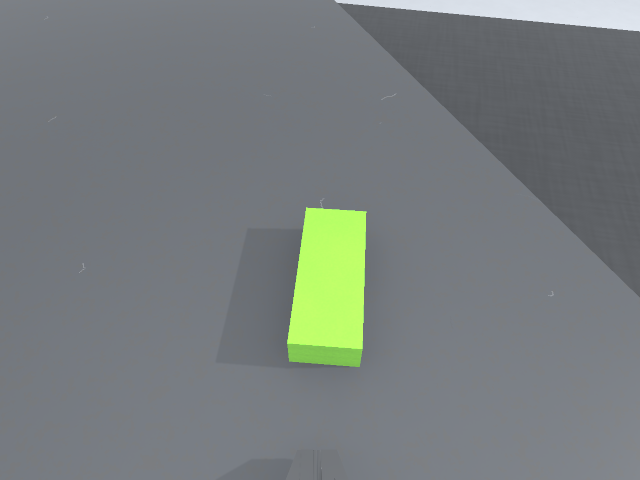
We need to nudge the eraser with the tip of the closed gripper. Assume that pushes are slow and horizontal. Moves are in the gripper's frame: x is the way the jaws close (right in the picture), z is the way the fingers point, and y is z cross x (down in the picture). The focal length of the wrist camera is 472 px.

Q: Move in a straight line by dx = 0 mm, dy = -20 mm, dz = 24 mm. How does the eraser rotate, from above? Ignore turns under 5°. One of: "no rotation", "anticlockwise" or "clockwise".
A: no rotation
